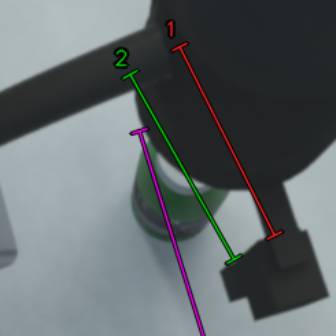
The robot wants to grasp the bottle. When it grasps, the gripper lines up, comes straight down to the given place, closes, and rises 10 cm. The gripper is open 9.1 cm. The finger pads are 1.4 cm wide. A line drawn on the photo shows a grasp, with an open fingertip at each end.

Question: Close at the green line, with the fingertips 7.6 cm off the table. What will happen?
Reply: It's held firmly, and lifts cleanly.
